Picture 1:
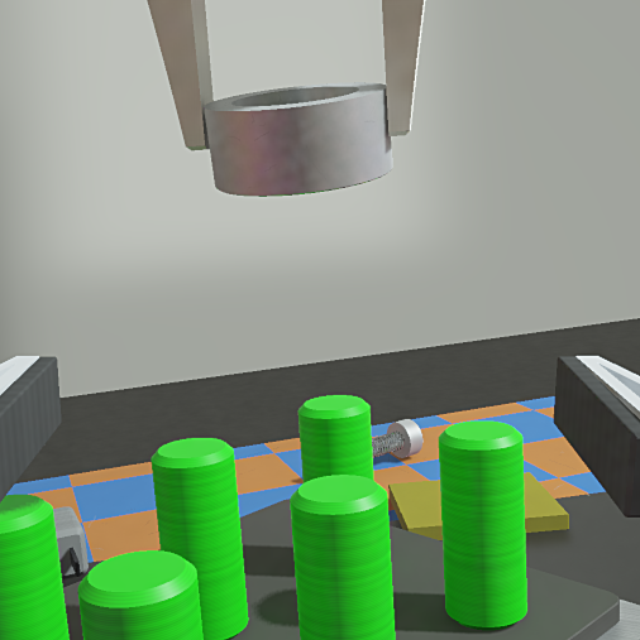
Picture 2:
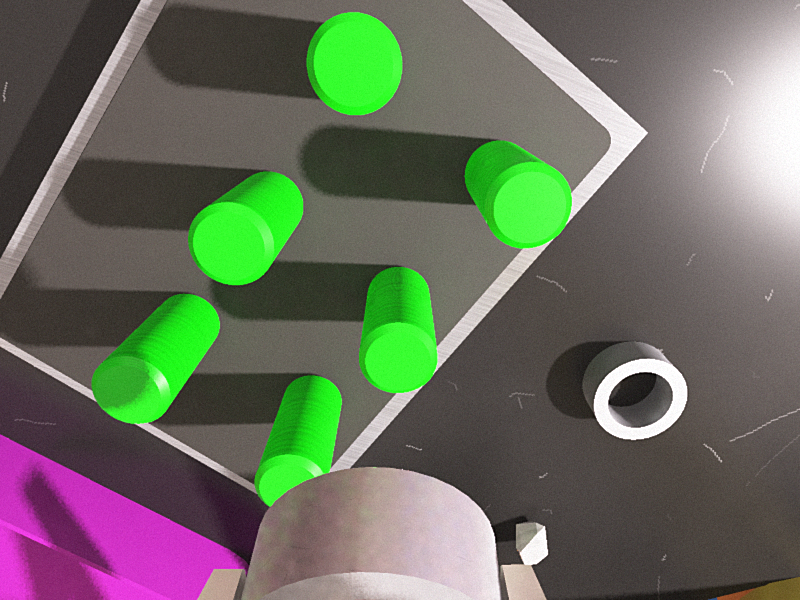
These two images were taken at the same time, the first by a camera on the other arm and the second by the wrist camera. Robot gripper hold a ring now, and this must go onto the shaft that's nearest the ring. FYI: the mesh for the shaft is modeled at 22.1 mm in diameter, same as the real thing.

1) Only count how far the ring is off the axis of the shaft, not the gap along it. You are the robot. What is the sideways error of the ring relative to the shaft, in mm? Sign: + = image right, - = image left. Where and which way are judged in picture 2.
-3 mm
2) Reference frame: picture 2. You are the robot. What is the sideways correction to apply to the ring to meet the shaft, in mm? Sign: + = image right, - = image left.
+3 mm
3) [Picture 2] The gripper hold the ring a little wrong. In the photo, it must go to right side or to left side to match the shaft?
Right side
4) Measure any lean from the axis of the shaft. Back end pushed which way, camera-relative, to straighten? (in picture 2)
Toward the camera.
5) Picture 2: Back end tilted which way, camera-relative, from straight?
Away from the camera.
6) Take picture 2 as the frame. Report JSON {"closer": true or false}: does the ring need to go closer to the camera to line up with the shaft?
{"closer": false}
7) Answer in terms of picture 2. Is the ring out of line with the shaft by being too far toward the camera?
Yes
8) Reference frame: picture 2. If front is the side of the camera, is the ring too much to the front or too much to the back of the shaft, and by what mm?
Too much to the front, 2 mm.
